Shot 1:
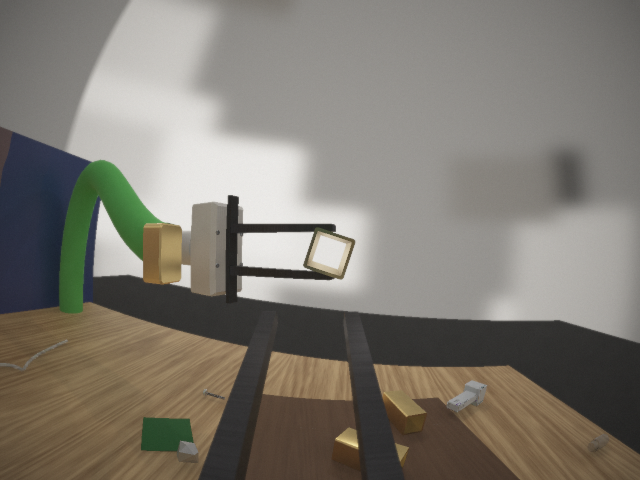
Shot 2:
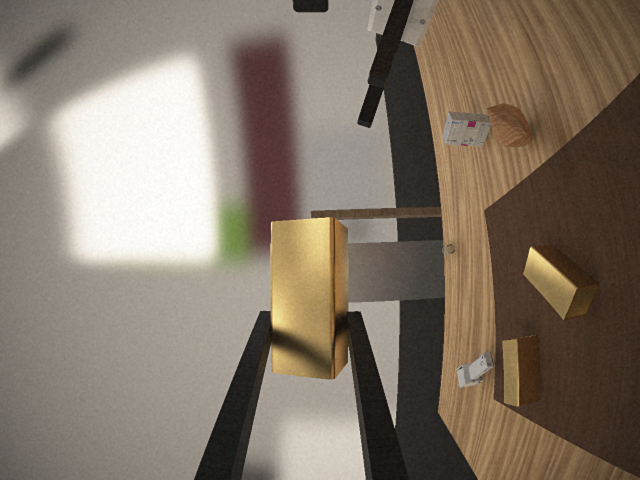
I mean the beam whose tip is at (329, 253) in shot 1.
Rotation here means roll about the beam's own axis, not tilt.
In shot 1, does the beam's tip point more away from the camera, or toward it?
Toward
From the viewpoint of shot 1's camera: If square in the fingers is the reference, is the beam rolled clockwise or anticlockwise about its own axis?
Clockwise
